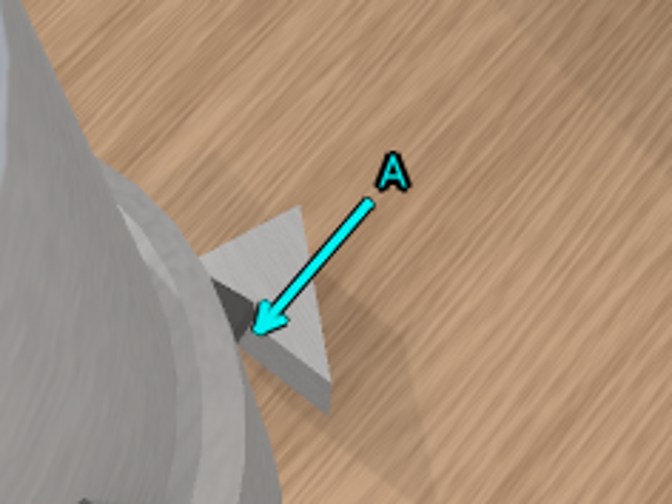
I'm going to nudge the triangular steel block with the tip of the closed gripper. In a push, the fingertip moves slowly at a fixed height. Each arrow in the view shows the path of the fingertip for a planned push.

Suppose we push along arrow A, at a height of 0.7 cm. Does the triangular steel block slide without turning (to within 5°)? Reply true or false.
false
